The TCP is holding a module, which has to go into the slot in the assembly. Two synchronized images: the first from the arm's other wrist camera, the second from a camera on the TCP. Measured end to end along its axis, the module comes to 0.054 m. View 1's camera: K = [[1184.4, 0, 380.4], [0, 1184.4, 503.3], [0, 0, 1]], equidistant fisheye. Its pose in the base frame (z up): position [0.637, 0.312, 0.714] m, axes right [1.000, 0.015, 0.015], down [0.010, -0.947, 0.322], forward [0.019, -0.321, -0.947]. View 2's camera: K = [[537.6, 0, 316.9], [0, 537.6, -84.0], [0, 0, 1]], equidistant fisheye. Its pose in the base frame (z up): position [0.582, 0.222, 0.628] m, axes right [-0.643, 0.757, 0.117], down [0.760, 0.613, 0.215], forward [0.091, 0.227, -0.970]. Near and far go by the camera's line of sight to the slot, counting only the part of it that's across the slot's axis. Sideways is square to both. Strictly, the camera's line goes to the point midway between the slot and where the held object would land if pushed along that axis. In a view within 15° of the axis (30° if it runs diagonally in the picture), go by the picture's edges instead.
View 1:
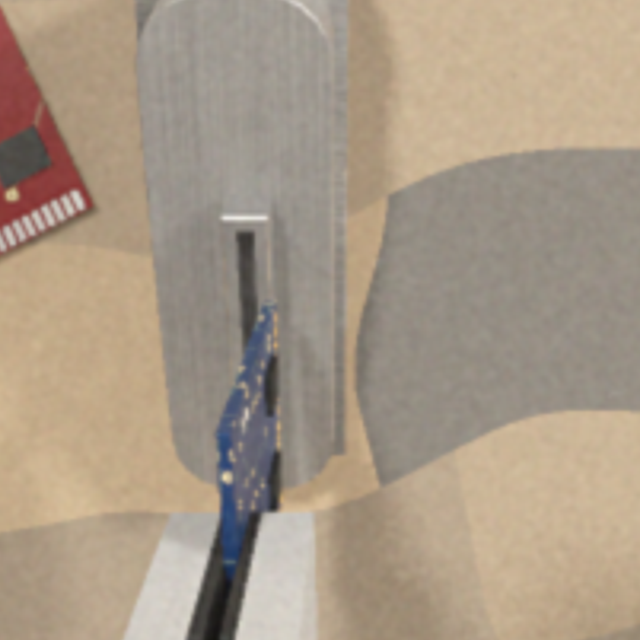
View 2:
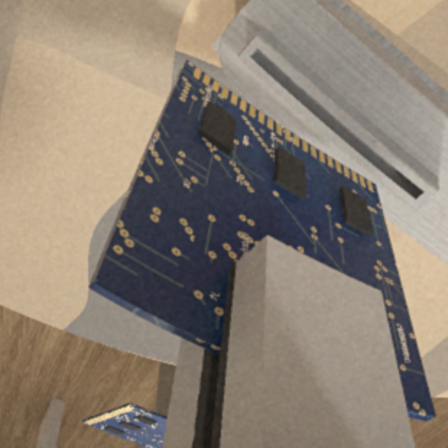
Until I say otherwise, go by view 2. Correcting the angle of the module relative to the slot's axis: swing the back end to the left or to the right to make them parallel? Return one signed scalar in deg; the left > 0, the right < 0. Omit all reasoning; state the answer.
17
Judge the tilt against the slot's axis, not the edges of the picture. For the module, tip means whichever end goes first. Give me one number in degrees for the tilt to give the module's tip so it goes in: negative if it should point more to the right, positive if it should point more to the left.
-17°
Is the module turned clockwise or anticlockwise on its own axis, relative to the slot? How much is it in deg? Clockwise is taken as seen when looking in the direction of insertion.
Anticlockwise, 1°
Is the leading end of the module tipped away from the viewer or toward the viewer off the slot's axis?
Toward
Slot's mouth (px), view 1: (251, 363)
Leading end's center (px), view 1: (274, 446)
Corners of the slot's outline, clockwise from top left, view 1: (235, 230), (254, 230), (266, 478), (250, 478)
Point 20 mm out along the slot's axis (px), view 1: (240, 445)
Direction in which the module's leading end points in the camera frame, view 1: [0.00, -0.41, 0.91]
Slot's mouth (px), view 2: (337, 127)
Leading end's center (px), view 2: (283, 130)
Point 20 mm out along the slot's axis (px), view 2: (319, 167)
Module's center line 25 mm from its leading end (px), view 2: (283, 216)
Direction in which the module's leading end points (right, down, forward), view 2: [-0.05, -0.15, 0.99]
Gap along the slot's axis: 10 mm
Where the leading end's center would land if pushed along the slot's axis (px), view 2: (295, 114)
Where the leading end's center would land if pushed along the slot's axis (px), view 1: (278, 405)
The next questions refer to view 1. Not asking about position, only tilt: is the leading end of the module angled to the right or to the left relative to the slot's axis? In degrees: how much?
Right, 3°
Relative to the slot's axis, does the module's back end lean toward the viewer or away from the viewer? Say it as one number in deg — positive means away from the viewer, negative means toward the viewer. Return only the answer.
-17
